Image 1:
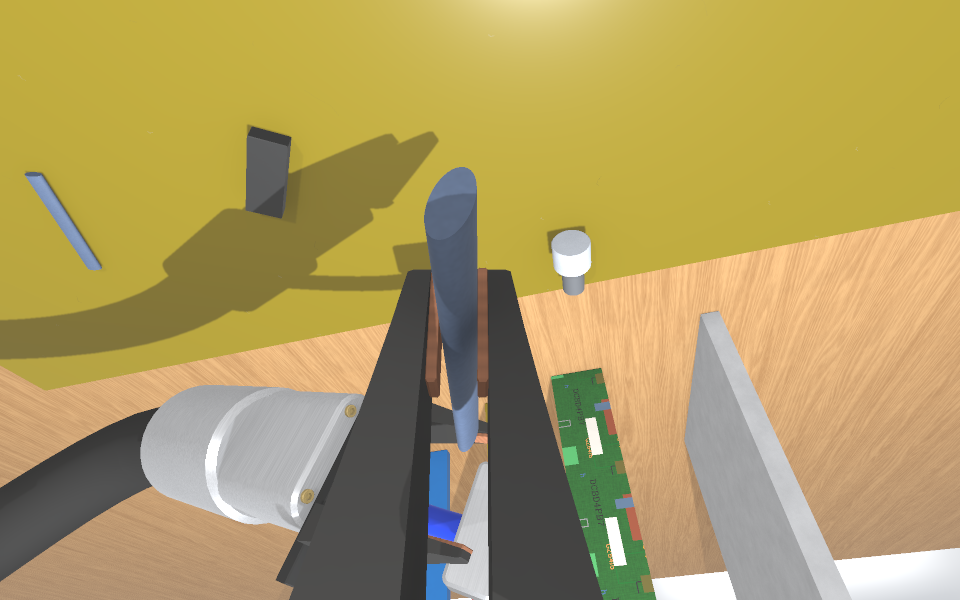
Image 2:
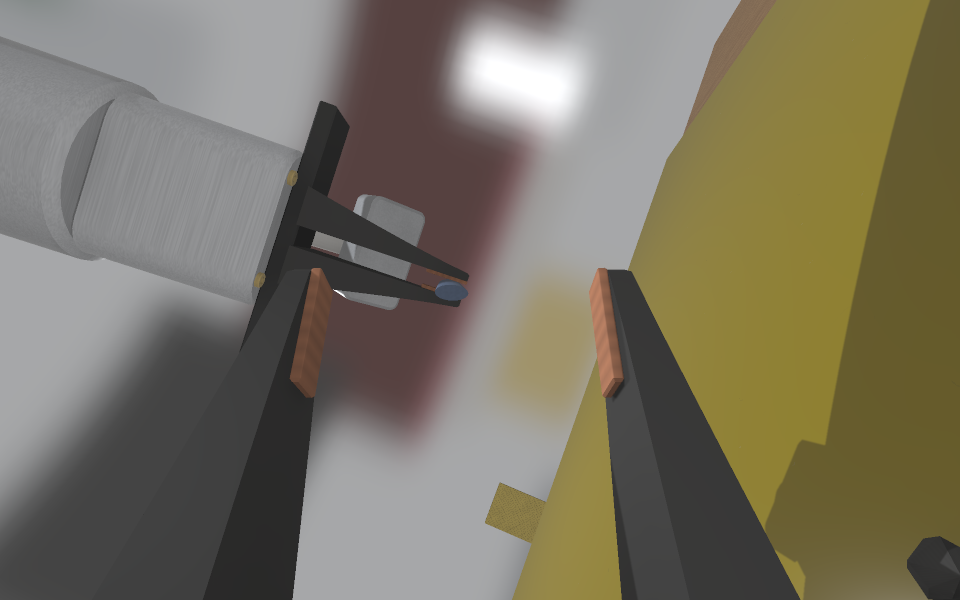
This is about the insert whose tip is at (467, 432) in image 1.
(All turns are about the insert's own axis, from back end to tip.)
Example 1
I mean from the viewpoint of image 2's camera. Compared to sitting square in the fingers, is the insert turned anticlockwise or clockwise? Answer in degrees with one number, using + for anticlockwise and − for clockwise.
15

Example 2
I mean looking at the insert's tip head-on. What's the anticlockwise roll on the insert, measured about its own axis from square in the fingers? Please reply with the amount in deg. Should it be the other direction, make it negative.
15

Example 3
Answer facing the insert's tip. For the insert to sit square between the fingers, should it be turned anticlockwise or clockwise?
Clockwise

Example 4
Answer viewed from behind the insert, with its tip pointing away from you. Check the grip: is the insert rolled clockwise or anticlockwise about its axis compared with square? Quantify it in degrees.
15° clockwise
